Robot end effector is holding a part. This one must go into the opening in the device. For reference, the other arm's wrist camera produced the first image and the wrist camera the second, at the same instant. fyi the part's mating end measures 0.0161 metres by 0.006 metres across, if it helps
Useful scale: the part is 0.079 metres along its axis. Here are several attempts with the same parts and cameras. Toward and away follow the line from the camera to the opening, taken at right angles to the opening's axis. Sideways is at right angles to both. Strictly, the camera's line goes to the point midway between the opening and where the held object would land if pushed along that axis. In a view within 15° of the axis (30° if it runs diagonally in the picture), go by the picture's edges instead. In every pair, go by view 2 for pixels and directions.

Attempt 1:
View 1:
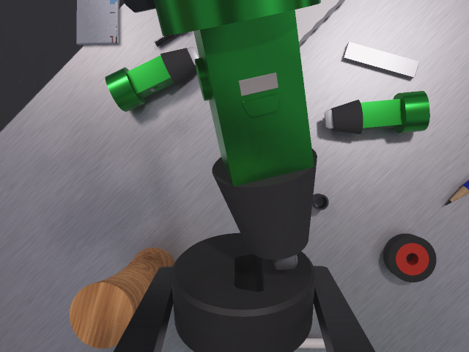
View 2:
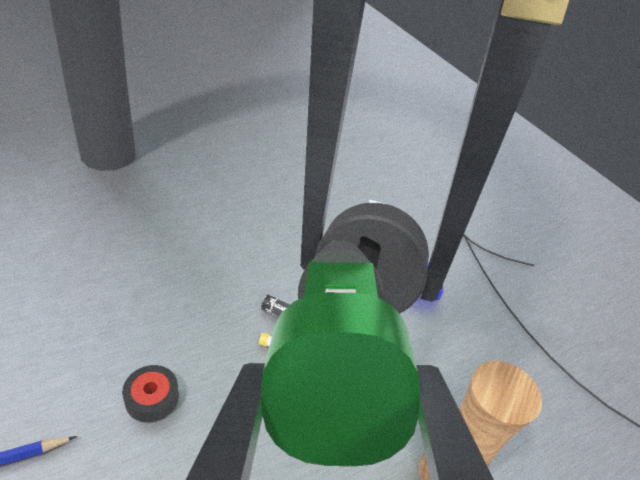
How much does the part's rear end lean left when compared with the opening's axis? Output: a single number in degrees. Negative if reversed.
-9

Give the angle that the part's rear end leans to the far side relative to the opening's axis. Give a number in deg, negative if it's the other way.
-5
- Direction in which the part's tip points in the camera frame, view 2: [0.04, -0.33, 0.94]
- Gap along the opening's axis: 5.1 mm

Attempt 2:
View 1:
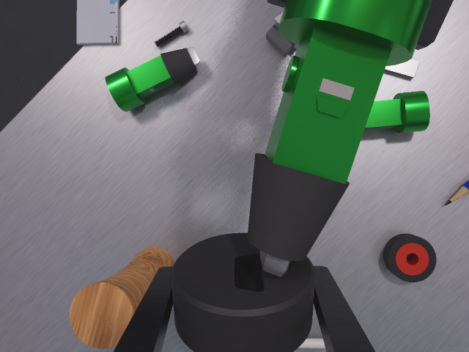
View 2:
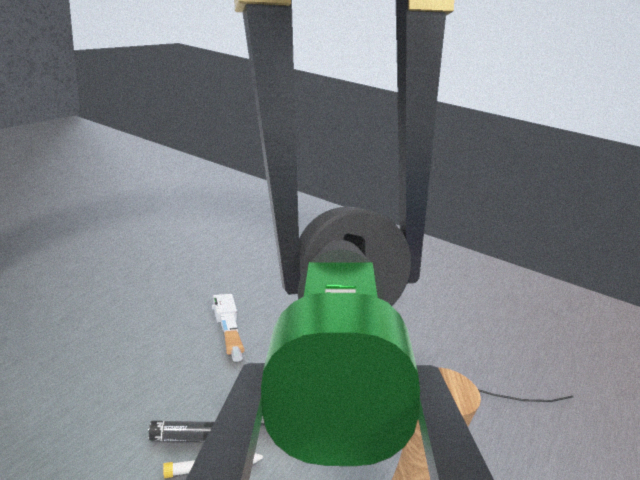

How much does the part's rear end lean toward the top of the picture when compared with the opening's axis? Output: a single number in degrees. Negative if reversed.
-19

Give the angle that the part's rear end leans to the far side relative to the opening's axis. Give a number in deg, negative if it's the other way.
-9

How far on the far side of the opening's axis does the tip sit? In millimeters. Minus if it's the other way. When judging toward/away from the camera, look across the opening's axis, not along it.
-5.1
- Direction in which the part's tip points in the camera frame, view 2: [0.04, -0.33, 0.94]
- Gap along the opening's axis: 2.1 mm

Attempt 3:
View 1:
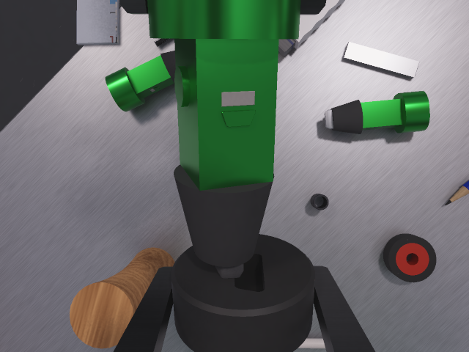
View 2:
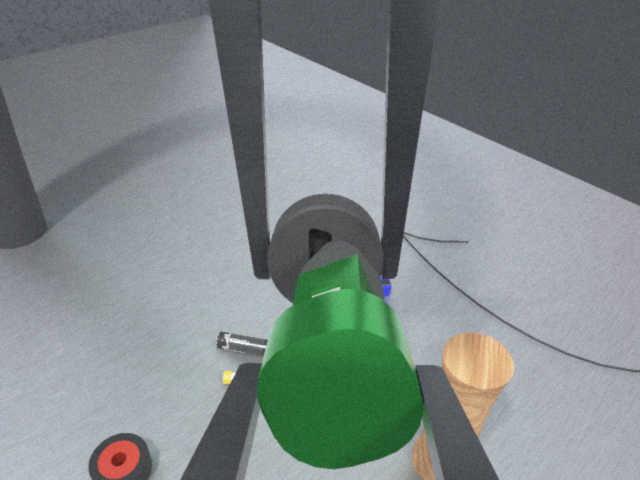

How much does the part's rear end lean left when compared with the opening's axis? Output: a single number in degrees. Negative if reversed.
1

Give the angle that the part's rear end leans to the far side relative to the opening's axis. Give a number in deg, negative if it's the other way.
0

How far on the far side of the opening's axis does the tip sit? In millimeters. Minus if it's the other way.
2.4
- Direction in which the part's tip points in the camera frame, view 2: [0.04, -0.33, 0.94]
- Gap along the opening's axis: 0.2 mm

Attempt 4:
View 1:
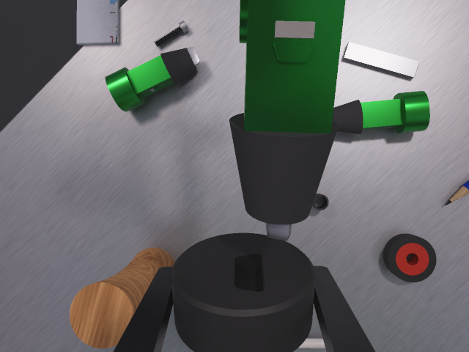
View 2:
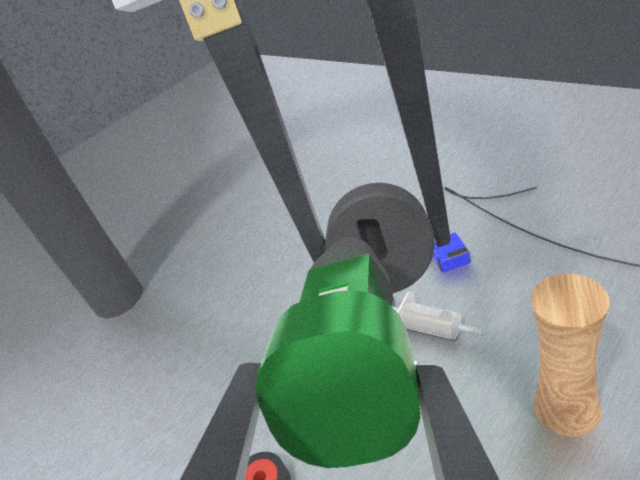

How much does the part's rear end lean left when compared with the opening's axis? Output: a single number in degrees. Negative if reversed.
2

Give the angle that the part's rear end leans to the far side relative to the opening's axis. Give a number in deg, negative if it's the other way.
1

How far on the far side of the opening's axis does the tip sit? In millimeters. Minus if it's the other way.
0.7
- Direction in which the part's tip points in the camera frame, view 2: [0.10, -0.35, 0.93]
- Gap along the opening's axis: 14.0 mm

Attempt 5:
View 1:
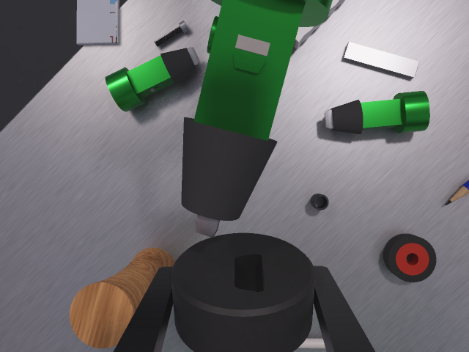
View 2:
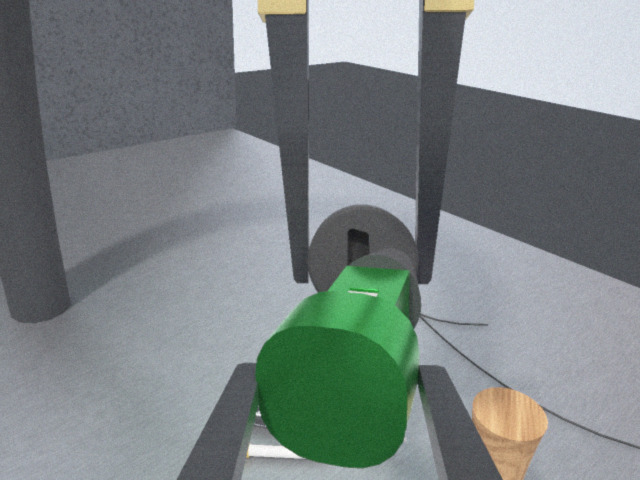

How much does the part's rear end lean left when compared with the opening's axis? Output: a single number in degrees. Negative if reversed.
15

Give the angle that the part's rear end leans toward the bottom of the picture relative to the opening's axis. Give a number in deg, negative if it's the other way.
11

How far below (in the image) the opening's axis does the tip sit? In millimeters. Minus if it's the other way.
3.8
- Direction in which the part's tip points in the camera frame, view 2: [0.30, -0.29, 0.91]
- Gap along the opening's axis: 11.4 mm
